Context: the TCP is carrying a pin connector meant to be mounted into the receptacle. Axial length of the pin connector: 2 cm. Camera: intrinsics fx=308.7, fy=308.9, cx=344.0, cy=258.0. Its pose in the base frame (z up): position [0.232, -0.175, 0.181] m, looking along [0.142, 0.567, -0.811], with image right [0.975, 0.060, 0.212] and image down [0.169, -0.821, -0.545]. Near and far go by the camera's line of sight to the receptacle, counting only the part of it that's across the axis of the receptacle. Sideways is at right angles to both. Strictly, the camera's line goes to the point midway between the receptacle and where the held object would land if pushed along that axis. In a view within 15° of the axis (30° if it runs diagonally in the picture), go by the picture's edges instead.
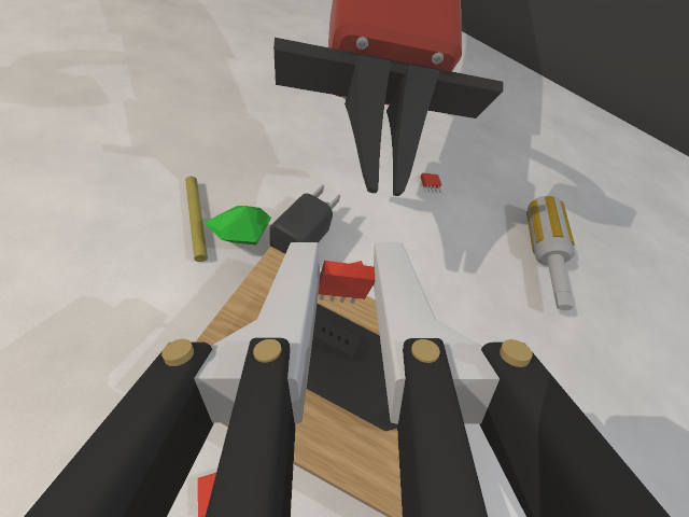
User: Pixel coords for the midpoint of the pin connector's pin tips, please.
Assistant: (337, 300)

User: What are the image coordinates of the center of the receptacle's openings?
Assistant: (335, 335)

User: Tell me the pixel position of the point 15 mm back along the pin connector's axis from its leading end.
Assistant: (346, 277)

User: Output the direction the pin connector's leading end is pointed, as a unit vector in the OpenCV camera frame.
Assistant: [-0.21, 0.54, 0.81]

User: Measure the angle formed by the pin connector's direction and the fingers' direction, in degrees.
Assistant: 67°

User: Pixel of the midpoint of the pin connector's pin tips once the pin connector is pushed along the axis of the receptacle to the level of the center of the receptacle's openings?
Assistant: (324, 328)

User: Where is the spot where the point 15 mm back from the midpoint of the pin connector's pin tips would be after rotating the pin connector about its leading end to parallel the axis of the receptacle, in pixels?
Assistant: (346, 277)

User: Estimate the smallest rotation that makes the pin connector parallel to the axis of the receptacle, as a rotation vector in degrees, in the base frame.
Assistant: [0, 0, 0]

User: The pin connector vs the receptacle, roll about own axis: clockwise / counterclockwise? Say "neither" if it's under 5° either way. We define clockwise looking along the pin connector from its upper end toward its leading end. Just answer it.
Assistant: counterclockwise

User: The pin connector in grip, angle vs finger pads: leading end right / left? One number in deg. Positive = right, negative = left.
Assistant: -13

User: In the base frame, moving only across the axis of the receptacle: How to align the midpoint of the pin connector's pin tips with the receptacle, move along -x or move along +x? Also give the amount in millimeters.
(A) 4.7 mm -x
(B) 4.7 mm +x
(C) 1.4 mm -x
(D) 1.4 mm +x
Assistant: B

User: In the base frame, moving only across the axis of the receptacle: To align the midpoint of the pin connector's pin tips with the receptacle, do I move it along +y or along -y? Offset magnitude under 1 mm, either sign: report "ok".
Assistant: -y

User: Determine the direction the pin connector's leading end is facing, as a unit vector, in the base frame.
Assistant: [0.00, 0.00, -1.00]

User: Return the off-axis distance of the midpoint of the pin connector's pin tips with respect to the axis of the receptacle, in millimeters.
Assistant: 5.3 mm
